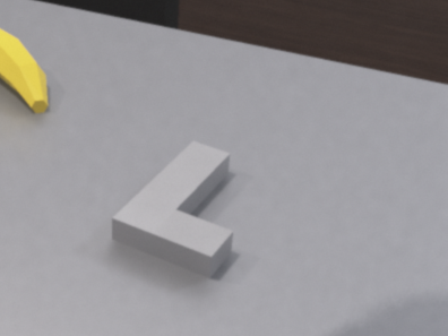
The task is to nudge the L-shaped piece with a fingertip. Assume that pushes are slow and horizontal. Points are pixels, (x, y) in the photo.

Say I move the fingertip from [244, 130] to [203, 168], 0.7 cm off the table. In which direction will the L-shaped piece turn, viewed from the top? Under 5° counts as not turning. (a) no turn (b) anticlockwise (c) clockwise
a
